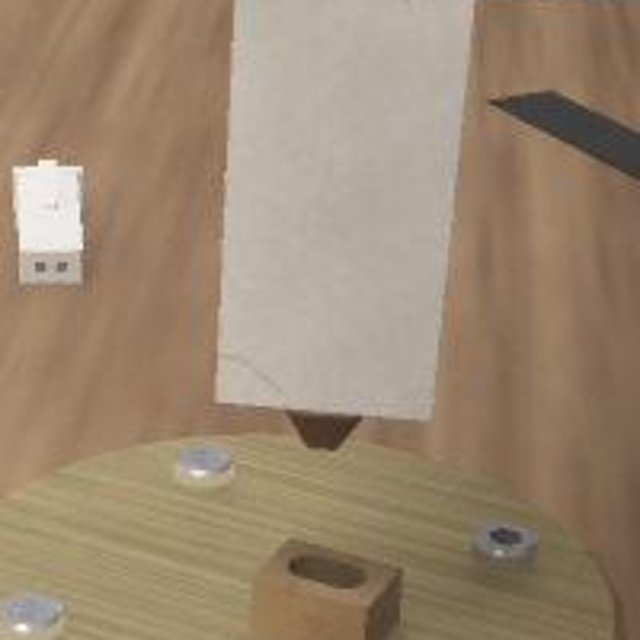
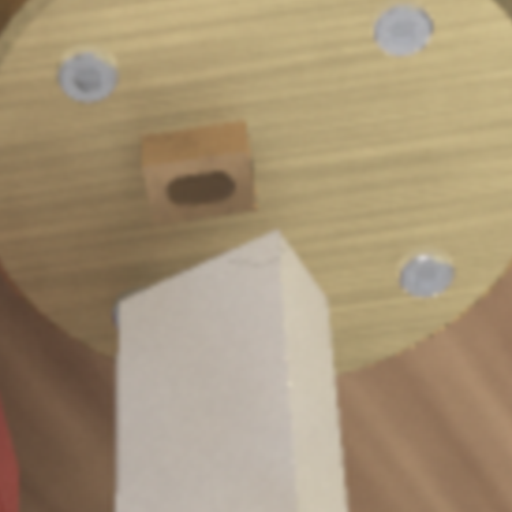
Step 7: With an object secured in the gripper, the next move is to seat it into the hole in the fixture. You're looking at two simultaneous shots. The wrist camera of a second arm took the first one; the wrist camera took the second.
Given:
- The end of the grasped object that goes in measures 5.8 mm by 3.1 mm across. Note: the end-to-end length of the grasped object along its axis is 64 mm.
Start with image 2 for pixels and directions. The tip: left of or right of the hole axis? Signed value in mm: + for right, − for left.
1.3

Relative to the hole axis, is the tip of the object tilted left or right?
right

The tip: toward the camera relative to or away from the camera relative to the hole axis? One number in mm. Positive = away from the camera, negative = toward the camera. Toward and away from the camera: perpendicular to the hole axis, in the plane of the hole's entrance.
0.6

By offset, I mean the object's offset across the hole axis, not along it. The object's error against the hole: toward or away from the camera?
Away

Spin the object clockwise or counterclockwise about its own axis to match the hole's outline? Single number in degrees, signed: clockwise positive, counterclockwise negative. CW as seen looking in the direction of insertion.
22

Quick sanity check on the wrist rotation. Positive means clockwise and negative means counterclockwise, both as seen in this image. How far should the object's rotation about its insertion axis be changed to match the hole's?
22°
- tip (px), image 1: [322, 445]
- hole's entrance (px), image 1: [327, 571]
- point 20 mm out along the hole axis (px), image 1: [339, 323]
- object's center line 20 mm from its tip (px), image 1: [342, 184]
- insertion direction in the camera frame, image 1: [-0.03, 0.88, 0.48]
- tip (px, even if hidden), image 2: [221, 263]
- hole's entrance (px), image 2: [200, 188]
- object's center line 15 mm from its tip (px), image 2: [226, 381]
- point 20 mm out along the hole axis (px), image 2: [212, 336]
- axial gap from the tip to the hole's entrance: 9.9 mm
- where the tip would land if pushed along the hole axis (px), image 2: [215, 193]
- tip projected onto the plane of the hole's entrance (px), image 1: [316, 563]
